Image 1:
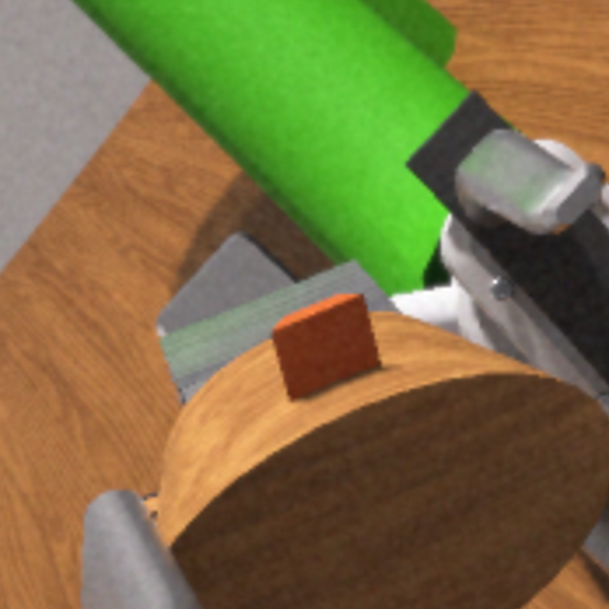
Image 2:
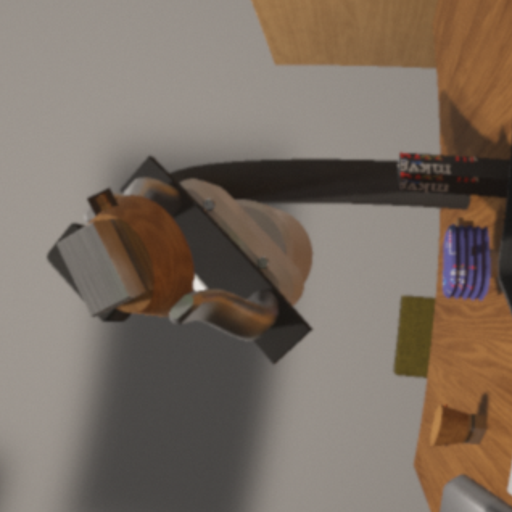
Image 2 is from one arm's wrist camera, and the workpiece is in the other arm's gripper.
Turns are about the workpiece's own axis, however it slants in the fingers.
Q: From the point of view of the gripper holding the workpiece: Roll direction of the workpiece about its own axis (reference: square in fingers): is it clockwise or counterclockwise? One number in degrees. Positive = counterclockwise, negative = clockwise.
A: 18

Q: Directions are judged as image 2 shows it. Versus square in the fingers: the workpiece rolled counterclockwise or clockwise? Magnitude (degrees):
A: clockwise, 18°

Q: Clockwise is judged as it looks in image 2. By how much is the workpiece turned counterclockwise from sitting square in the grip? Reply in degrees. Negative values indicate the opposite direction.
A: -18

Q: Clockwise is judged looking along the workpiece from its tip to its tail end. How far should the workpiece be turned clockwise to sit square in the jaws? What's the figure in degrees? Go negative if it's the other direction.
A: -18
